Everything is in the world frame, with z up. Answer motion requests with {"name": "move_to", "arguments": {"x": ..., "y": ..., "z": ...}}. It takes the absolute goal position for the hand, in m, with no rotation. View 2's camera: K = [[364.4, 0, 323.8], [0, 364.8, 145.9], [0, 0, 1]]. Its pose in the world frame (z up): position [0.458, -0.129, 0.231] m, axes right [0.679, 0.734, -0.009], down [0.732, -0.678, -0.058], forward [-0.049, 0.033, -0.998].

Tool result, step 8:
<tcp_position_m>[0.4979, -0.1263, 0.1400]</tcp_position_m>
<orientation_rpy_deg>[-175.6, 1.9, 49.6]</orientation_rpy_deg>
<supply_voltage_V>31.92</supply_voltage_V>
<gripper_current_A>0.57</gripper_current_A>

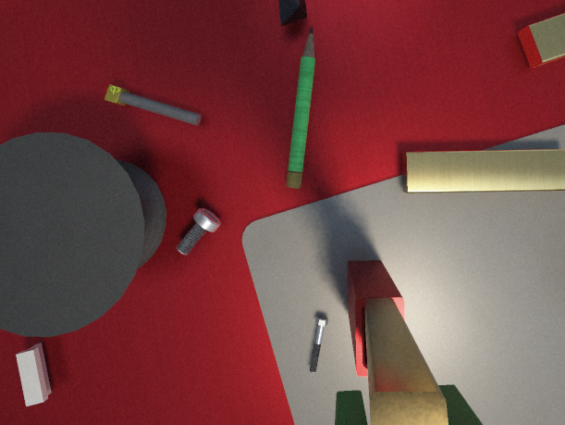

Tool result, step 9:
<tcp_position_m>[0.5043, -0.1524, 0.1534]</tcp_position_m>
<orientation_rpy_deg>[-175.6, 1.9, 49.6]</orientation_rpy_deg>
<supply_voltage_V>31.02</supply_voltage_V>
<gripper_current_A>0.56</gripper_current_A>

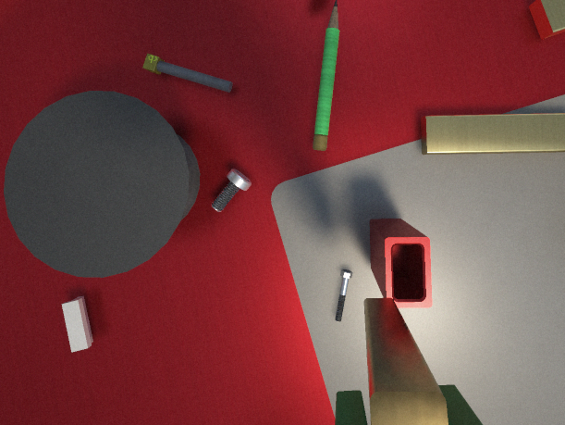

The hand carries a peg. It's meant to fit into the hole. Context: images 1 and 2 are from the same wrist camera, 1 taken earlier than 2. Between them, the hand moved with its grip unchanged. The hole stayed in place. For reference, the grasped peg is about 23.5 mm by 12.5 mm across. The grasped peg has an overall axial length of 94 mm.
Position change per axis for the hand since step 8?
[0.0064, -0.0261, 0.0134]
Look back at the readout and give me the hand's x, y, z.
[0.5043, -0.1524, 0.1534]
